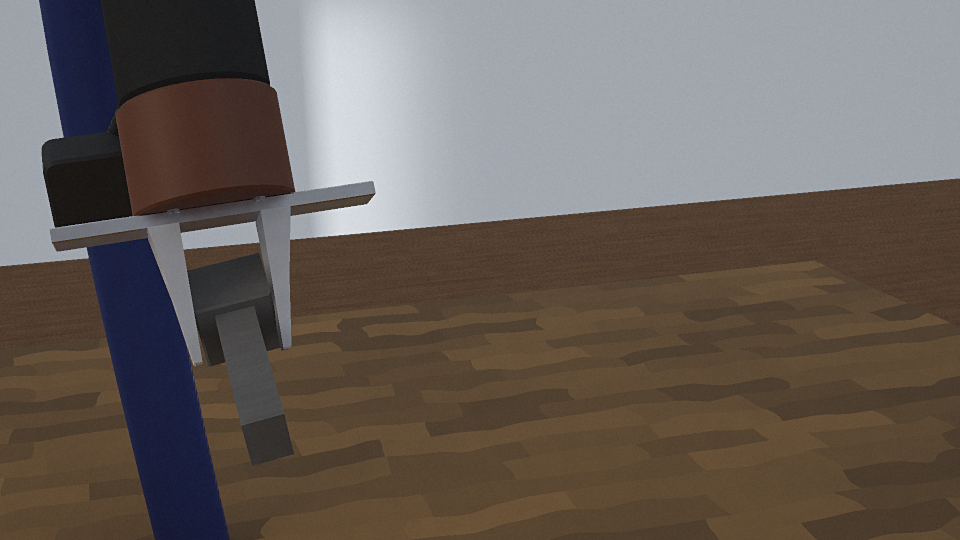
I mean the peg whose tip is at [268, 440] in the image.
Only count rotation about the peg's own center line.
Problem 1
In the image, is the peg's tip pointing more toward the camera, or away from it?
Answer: toward

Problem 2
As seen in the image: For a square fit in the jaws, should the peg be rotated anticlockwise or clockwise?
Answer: clockwise

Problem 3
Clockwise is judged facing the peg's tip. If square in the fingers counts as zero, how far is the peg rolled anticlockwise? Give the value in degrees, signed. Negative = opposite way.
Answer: 6

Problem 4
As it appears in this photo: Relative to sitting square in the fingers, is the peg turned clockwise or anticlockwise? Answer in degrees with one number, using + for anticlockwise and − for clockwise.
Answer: 6
